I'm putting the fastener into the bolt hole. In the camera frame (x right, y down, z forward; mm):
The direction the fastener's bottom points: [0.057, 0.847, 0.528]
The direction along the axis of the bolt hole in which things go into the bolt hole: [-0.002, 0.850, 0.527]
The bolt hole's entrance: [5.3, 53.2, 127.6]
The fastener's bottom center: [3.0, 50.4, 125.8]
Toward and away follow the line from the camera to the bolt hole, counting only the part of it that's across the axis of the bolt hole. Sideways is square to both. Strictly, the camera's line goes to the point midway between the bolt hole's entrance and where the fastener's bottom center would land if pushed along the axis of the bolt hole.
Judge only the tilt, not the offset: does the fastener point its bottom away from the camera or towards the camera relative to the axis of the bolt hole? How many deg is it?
0°
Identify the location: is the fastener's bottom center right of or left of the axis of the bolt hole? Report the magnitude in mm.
2.2 mm left
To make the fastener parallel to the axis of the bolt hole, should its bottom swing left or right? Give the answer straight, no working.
left
